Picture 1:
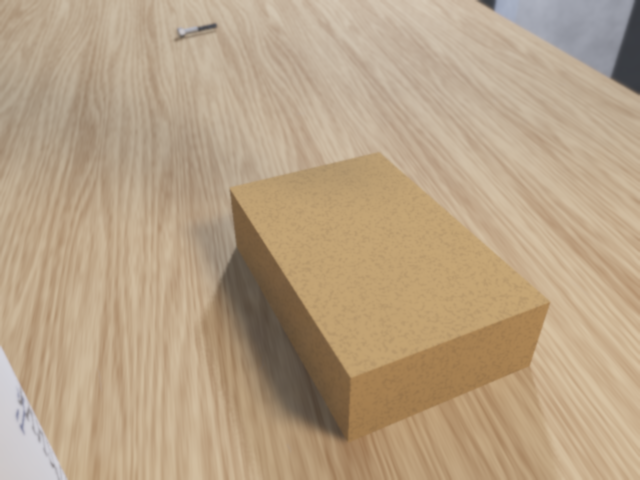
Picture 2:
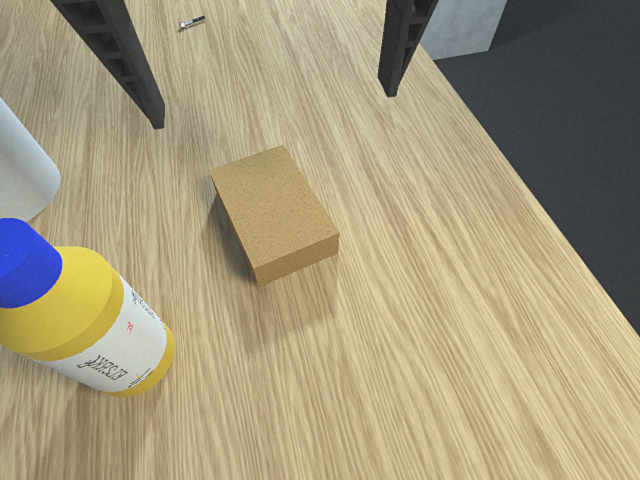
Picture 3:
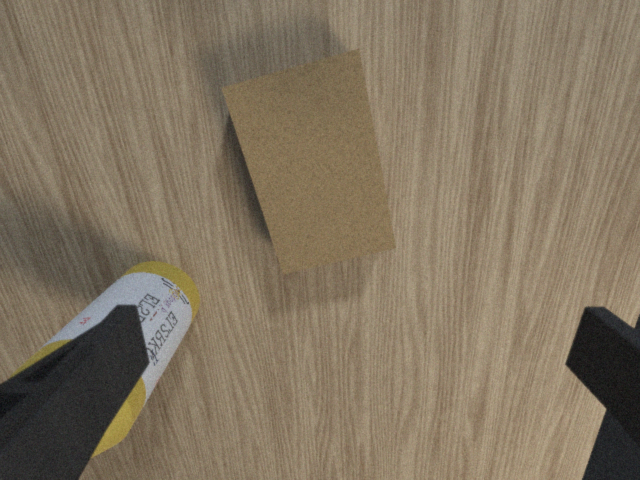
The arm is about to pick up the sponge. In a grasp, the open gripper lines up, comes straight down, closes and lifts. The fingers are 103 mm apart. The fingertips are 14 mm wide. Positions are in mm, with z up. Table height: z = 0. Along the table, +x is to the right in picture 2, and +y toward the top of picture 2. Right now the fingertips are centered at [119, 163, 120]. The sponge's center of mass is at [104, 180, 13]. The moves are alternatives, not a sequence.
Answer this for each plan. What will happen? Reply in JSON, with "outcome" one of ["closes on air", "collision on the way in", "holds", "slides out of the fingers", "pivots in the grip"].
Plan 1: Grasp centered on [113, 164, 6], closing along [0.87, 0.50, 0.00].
{"outcome": "holds"}
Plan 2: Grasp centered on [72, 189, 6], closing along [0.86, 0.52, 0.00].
{"outcome": "collision on the way in"}
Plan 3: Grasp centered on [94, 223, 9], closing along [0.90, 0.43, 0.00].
{"outcome": "holds"}
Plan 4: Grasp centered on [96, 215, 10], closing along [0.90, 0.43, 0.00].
{"outcome": "holds"}
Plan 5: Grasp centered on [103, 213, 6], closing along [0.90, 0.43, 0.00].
{"outcome": "holds"}
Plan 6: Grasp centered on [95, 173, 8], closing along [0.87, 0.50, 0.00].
{"outcome": "holds"}
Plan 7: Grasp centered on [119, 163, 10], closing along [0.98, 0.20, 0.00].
{"outcome": "holds"}
